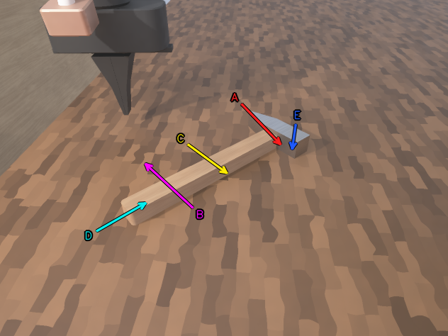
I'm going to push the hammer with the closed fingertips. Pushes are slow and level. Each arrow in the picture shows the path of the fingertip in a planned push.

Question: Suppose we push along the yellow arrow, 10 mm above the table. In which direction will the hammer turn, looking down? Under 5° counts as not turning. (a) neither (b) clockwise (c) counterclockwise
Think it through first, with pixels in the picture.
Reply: The push goes from (188, 144) to (226, 172).
In the picture, it goes mostly right.
The center of mass is at (271, 138).
The push's line passes below the center of mass.
Pushing right, below the center of mass, turns it counterclockwise.
Answer: c
